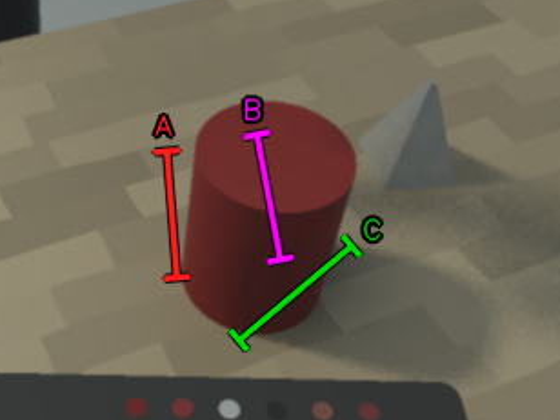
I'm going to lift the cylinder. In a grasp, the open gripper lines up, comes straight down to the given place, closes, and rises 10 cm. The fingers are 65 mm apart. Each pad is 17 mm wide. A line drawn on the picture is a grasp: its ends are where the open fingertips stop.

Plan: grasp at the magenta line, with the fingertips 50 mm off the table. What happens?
It's held firmly, and lifts cleanly.
